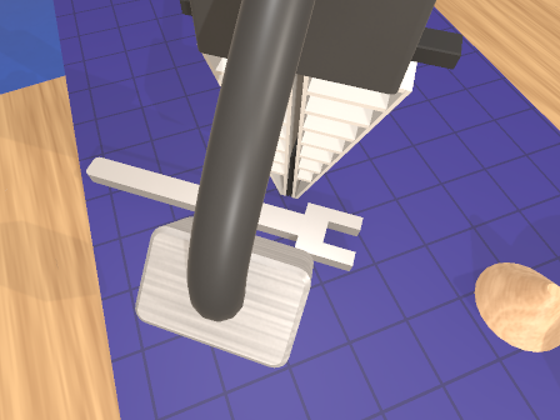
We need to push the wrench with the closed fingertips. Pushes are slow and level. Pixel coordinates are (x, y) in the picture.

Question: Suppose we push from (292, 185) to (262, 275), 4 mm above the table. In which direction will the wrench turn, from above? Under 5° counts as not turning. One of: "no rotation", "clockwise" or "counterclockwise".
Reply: clockwise
